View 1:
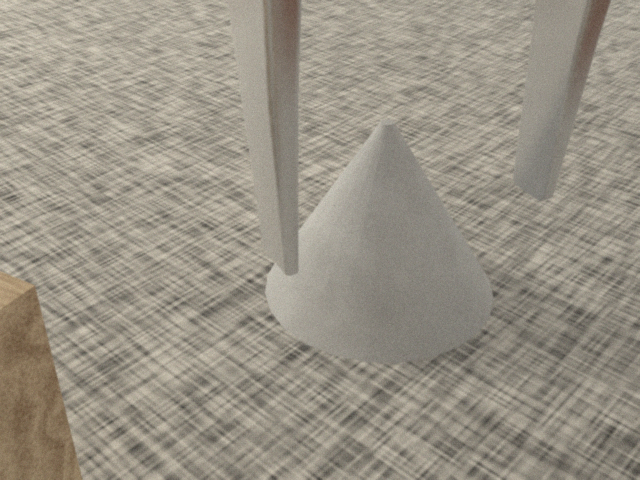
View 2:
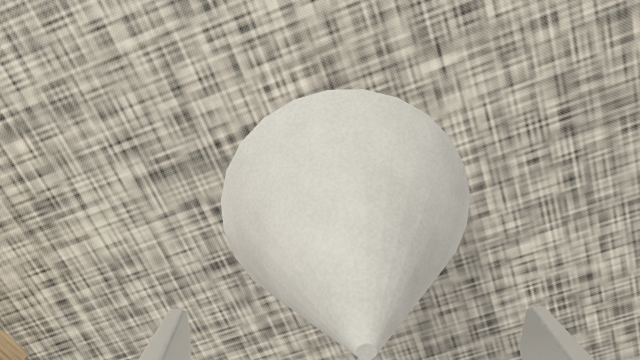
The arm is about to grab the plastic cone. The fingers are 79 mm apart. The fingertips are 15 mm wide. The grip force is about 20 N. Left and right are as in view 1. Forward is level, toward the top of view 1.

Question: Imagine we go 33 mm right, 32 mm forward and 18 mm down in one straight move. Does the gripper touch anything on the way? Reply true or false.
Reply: true
